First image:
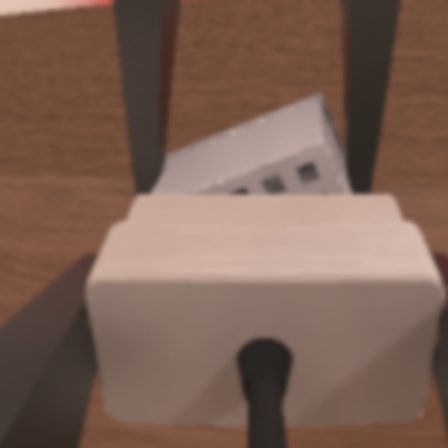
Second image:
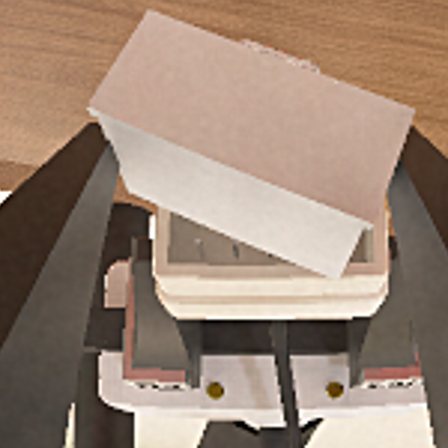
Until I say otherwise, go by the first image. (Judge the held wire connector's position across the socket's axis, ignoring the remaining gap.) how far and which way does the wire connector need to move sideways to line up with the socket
3 mm right
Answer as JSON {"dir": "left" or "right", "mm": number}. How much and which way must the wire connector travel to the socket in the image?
{"dir": "right", "mm": 3}
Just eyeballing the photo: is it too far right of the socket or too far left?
It's too far left.
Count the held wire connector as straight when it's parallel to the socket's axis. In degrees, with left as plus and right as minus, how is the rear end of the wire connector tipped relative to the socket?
-2°
